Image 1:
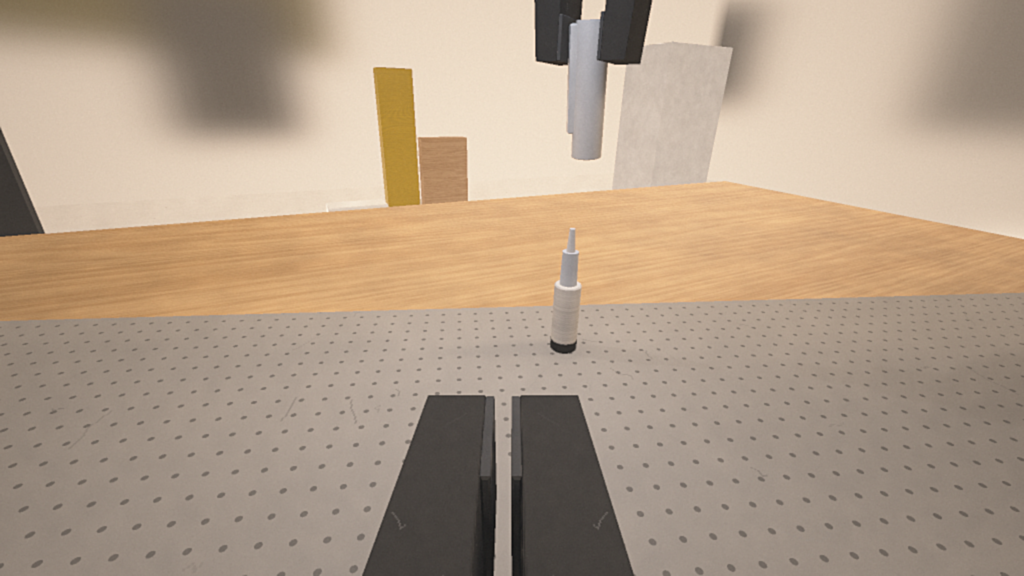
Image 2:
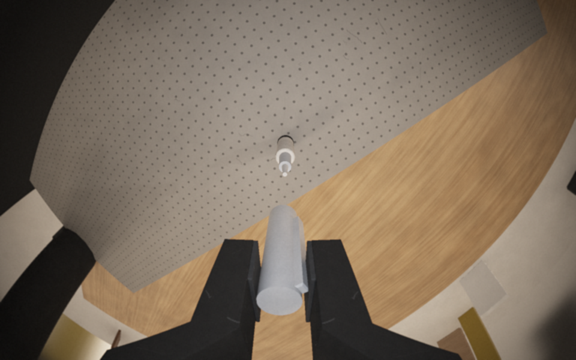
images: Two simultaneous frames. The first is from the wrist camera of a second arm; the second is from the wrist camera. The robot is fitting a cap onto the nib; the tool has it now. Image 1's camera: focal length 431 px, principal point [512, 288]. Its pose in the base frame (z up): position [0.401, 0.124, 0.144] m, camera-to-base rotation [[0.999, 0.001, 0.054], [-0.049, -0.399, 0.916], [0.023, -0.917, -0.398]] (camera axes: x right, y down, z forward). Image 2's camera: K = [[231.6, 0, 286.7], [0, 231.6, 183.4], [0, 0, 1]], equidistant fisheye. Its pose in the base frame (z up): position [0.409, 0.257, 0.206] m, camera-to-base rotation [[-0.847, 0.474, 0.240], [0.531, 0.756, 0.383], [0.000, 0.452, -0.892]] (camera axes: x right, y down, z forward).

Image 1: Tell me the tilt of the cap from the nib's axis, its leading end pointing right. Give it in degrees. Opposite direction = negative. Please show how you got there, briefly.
Leading end at [586, 157]
30 mm back along its center line: [590, 75]
If it were straight, that would be at [593, 75]
The difference has a component of 2.7 px left
At about 2.69 px/mm, that's 2.7 / 2.69 = 1.0 mm
Its rear end leans asin(1.0 / 30) = 2° that way, so its leading end points right
So: 2
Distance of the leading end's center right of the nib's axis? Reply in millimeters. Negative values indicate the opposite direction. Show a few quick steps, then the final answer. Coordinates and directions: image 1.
Leading end at [586, 157], nib at [572, 228]
Gap along the axis ≈ 28.5 mm
Pushed straight on, it lands at [580, 225]
Its miss has a component of 7.2 px right
Scale that way ≈ 2.36 px/mm
Offset = 7.2 / 2.36 = 3.1 mm
So: 3.1
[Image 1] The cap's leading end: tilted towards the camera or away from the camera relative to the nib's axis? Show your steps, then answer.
If it were straight, the cap would be seen about 84° from end-on
It's seen about 78° from end-on
Its rear end leans 84 - 78 = 6° towards the camera, so its leading end points away from the camera
So: Away
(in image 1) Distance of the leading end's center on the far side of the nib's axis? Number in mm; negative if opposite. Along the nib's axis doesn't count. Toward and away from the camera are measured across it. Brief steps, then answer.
Image 1: leading end at [586, 157], nib at [572, 228]
Image 2: leading end at [283, 217], nib at [284, 174]
Let g be the gap along the axis, d the offset away from image 1's camera, and s the offset to the right in image 1
s ≈ 3.0 mm
In image 1 it looks 29.2 mm out along the axis: 0.96 g + 0.26 d = 29.2
In image 2 it looks 18.5 mm out along the axis: 0.42 g + 0.85 d + 0.33 s = 18.5
Solving: g = 28.7 mm, d = 6.4 mm
So: 6.4
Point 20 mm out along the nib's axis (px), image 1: [576, 180]
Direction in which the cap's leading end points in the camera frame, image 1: [0.03, 0.87, 0.49]
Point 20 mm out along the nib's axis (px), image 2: [284, 192]
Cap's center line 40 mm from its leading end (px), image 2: [280, 282]
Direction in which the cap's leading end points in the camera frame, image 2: [0.01, -0.35, 0.94]
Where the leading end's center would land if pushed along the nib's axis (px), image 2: [283, 186]
